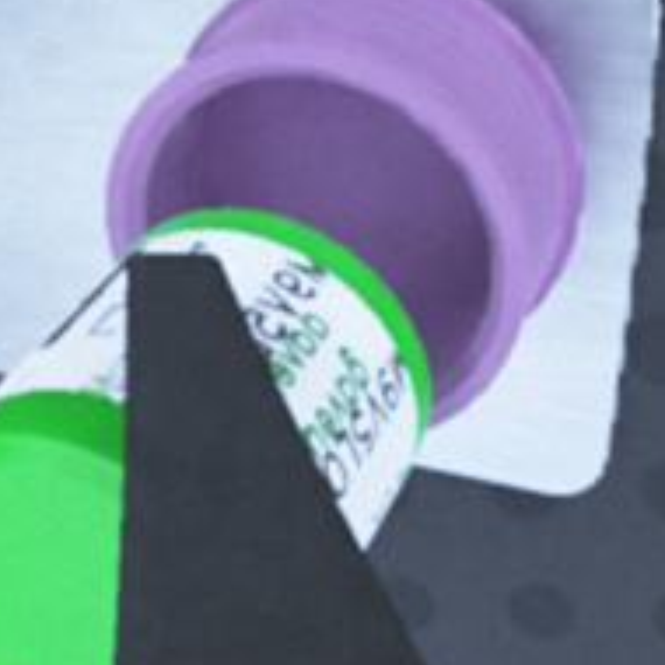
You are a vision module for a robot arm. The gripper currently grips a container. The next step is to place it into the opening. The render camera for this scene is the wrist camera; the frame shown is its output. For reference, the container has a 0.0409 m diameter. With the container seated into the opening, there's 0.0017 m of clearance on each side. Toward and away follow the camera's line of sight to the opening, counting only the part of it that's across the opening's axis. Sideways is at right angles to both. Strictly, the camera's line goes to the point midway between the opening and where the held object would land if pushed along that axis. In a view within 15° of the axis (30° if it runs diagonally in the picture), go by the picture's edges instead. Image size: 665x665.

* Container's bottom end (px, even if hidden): [270, 356]
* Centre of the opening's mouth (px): [307, 255]
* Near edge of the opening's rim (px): [400, 120]
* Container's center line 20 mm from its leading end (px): [197, 455]
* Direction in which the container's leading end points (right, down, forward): [0.51, -0.56, 0.66]
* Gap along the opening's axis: 9.1 mm
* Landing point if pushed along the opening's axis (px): [296, 318]
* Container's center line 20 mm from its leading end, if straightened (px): [203, 452]
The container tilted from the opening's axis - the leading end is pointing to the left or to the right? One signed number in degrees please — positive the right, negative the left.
0.9
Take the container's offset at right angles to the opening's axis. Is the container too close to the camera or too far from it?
Too far
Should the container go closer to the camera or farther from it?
Closer
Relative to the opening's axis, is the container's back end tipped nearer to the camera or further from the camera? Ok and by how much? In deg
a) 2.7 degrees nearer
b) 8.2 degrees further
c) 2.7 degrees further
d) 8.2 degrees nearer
c
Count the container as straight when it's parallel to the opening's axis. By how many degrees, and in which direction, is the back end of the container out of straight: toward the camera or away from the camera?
2.7°, away from the camera
